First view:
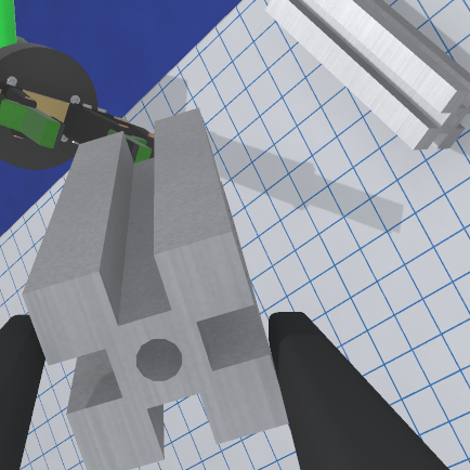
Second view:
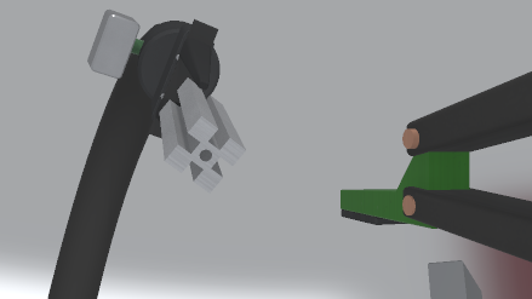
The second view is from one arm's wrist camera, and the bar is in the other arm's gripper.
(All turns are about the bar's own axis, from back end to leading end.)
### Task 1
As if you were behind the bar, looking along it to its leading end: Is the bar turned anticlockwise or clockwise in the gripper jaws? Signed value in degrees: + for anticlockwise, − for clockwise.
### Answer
17
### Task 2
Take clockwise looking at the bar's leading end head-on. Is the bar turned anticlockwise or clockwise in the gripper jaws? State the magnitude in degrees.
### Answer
17 degrees clockwise
